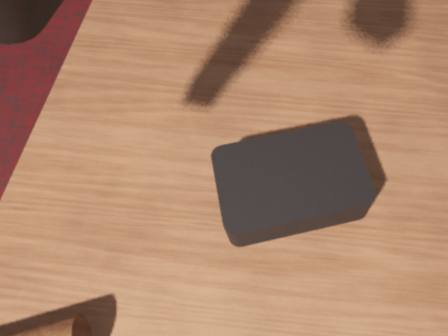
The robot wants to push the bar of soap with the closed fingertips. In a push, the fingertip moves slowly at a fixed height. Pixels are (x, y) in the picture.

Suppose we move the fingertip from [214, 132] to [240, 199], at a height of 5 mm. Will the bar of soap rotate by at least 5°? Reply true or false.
true
